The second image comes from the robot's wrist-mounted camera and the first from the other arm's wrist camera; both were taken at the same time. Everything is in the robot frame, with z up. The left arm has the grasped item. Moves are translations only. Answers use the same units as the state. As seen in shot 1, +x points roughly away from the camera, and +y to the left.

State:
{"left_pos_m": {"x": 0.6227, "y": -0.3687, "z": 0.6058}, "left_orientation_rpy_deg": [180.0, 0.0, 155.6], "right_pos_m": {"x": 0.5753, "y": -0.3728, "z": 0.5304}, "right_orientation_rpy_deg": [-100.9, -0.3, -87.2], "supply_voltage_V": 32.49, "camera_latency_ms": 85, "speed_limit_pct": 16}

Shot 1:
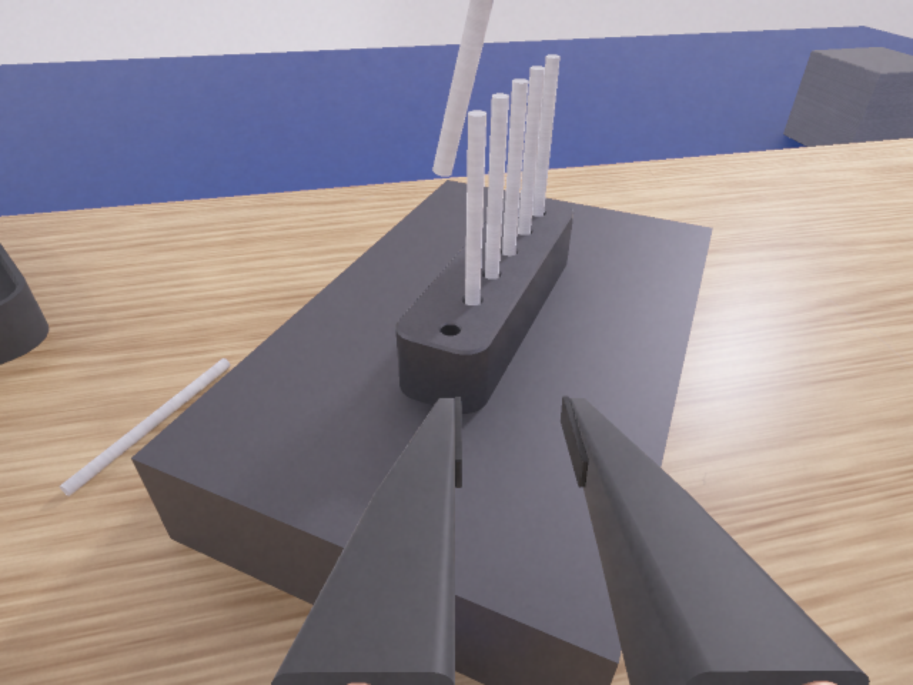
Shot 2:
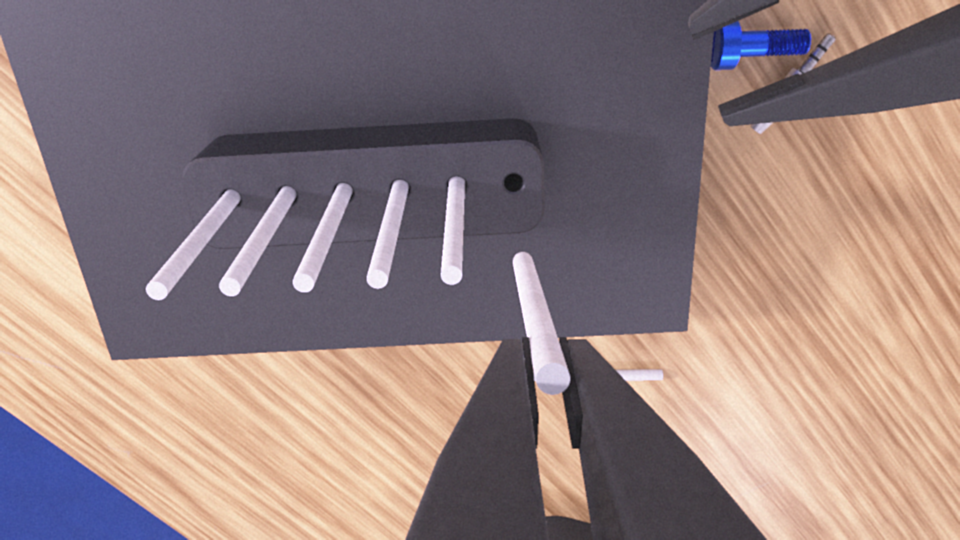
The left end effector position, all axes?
{"x": 0.6227, "y": -0.3687, "z": 0.6058}
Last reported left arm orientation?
[180.0, 0.0, 155.6]
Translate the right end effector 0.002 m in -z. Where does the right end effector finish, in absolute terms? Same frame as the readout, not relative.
{"x": 0.5753, "y": -0.3728, "z": 0.5284}
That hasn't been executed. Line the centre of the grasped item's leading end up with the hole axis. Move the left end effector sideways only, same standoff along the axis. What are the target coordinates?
{"x": 0.6218, "y": -0.3706, "z": 0.6058}
